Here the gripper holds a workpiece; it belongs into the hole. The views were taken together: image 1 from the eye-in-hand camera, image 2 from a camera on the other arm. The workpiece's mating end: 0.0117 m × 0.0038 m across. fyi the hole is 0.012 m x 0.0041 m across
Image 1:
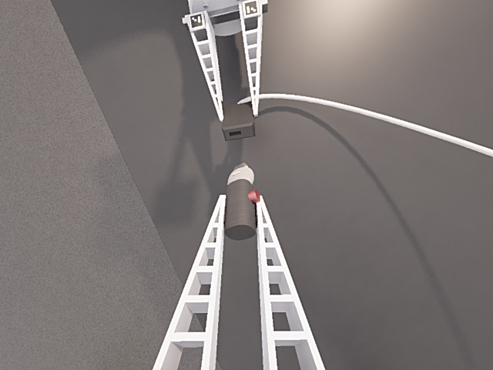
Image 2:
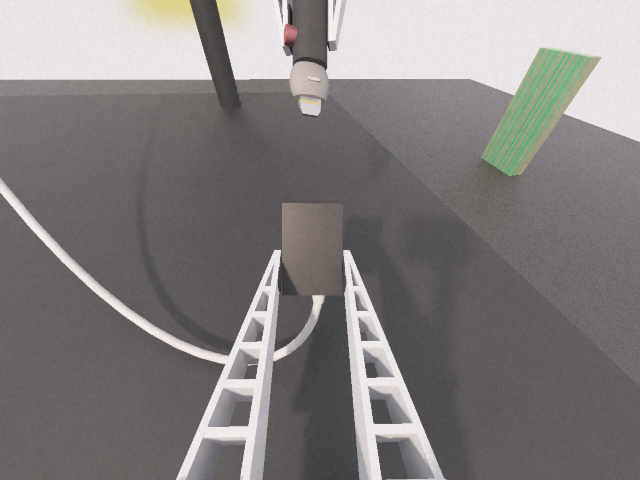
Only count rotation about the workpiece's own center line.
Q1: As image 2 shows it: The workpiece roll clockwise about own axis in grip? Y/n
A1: Yes
